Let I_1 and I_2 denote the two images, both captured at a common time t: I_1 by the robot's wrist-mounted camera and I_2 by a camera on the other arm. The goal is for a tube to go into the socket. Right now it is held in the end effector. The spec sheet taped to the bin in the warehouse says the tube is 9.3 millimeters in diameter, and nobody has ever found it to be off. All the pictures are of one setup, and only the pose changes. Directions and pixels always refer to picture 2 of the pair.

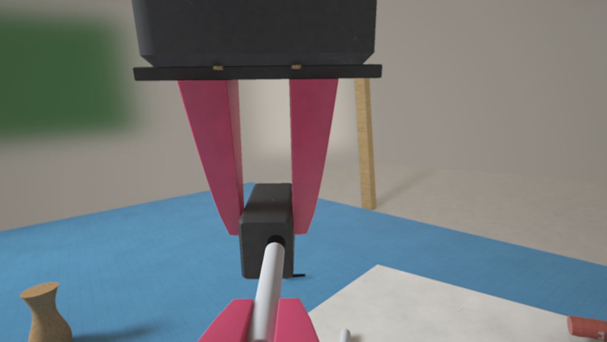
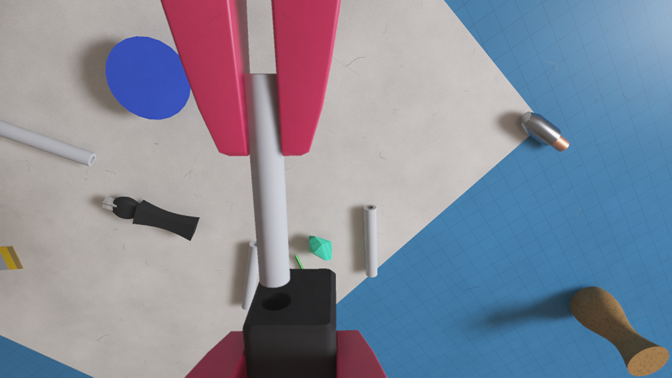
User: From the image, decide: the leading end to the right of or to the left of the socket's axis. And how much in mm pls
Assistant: 0.0 mm

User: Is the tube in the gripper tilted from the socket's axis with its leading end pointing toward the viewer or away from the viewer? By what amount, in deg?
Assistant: 0.0 degrees

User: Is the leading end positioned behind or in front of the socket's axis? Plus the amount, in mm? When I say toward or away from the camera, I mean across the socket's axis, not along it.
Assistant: 0.0 mm

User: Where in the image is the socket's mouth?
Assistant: (276, 301)

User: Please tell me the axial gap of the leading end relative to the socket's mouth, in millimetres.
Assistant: 7.9 mm

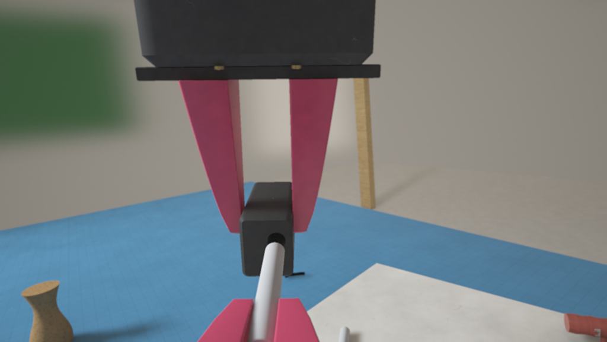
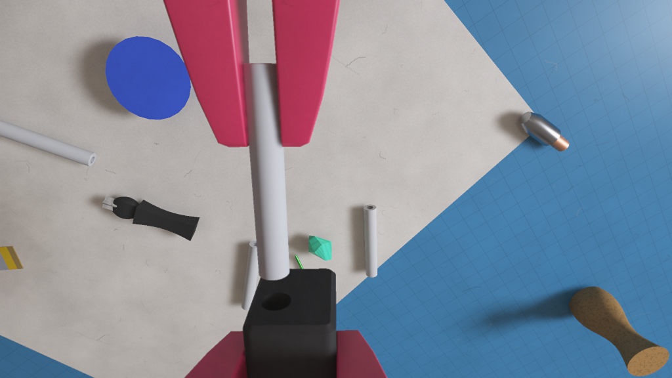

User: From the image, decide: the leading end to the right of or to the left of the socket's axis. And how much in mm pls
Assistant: 0.0 mm

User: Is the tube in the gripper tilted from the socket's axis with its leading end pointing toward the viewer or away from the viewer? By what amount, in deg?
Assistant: Away, 0.1 degrees

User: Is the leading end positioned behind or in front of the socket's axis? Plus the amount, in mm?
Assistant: 0.0 mm

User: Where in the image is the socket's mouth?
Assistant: (276, 301)

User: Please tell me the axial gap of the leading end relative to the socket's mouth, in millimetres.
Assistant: 10.4 mm

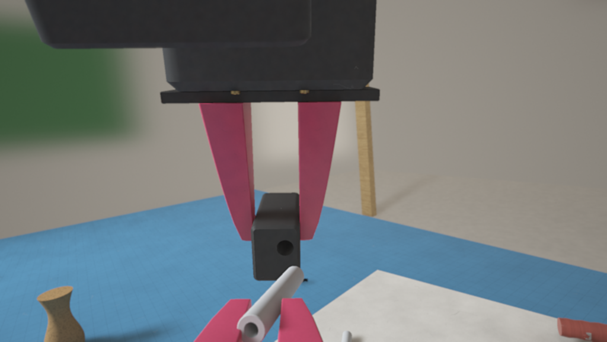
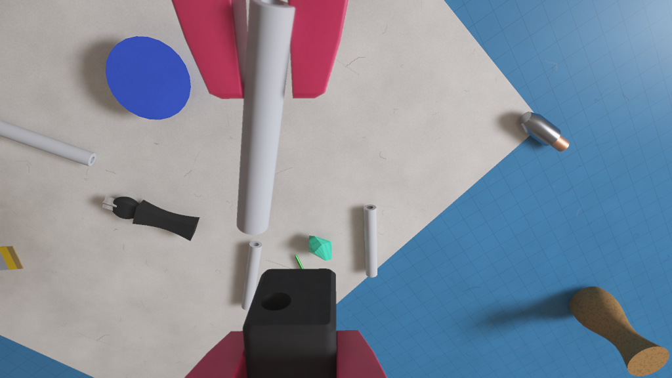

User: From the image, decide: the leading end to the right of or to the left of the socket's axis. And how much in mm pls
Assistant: Left, 5.4 mm

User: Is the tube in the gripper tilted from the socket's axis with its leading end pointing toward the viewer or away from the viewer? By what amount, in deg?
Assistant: Away, 18.9 degrees

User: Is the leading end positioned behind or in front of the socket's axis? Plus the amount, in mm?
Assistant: Behind, 2.5 mm

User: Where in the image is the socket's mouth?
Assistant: (276, 301)

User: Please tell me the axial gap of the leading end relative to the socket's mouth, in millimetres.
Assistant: 25.8 mm

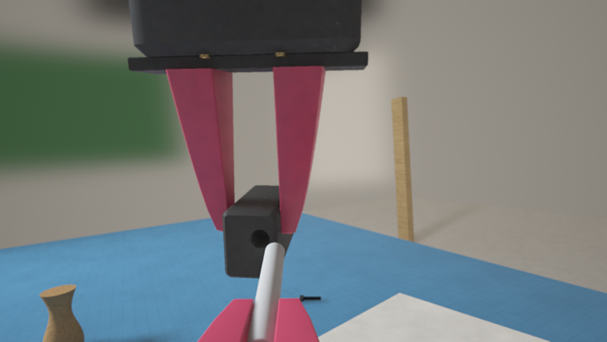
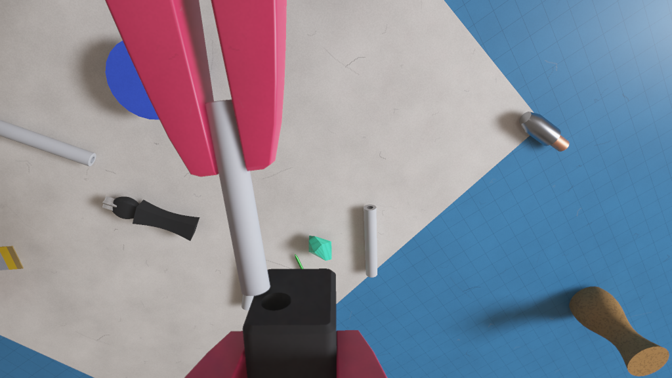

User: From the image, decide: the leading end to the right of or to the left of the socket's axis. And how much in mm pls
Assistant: Left, 6.1 mm

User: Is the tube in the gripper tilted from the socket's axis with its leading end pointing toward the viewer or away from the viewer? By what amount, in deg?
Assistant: Toward, 6.8 degrees

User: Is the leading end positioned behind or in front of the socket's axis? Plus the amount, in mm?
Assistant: Behind, 7.1 mm

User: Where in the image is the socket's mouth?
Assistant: (276, 301)

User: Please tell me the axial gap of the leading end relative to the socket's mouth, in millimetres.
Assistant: 0.9 mm
